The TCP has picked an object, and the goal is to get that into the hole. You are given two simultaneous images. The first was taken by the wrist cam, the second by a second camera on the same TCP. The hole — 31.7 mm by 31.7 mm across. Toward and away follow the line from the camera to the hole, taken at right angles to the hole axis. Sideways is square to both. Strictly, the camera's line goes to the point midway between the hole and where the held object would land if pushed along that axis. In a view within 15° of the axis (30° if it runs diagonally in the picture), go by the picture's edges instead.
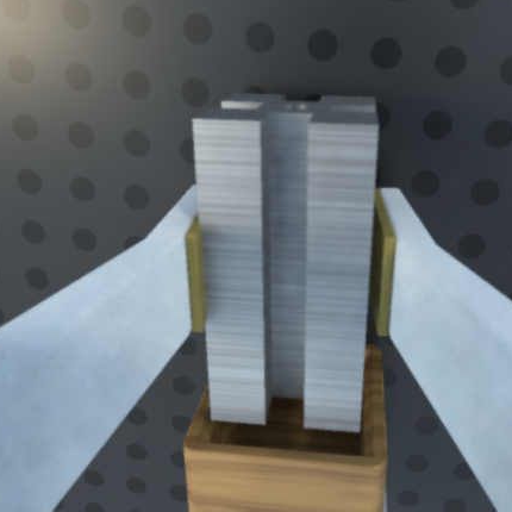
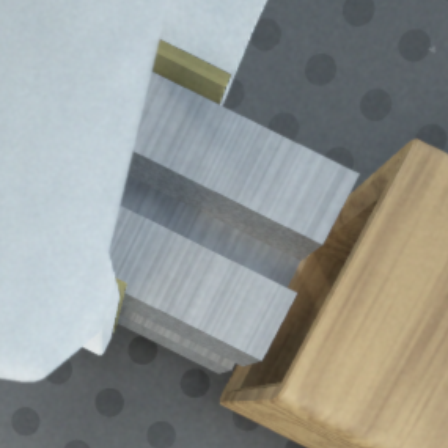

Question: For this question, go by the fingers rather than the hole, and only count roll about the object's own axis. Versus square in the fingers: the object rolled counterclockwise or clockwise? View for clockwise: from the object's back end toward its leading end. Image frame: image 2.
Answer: clockwise

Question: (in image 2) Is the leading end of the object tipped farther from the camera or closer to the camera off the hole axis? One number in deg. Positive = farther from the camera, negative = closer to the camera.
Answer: 0.0

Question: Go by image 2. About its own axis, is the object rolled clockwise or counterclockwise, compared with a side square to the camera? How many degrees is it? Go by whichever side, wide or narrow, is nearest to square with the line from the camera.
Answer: 18.7 degrees counterclockwise

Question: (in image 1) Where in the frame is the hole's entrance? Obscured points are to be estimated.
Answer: [294, 390]

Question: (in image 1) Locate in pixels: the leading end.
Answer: [293, 378]

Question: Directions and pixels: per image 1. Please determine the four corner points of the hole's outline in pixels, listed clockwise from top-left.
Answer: [241, 344], [363, 353], [364, 448], [208, 435]

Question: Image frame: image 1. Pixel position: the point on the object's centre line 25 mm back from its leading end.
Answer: [294, 279]

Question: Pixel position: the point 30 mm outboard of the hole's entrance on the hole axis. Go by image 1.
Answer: [295, 272]

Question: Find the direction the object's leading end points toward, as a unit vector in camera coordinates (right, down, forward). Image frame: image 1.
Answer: [-0.01, 0.94, 0.35]

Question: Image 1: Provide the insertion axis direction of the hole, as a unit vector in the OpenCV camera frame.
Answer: [-0.01, 0.94, 0.35]

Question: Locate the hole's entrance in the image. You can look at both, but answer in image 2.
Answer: [294, 300]

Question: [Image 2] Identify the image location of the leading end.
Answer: [276, 292]

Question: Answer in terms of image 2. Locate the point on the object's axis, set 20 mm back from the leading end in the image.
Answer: [175, 242]

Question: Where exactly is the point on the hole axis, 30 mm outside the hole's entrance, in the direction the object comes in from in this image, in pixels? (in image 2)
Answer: [143, 225]

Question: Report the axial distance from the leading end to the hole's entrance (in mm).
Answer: 3

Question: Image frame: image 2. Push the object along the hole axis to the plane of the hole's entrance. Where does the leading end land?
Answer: [294, 300]

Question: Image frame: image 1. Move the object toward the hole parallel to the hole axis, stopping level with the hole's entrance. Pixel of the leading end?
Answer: [293, 390]
